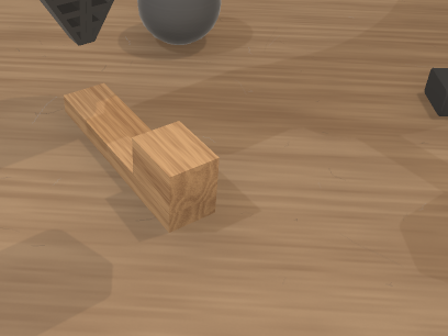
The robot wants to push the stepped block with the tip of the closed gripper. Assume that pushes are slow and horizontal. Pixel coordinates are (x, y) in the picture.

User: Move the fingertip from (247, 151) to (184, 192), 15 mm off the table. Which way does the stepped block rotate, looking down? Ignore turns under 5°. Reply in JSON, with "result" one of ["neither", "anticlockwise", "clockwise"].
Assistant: {"result": "clockwise"}
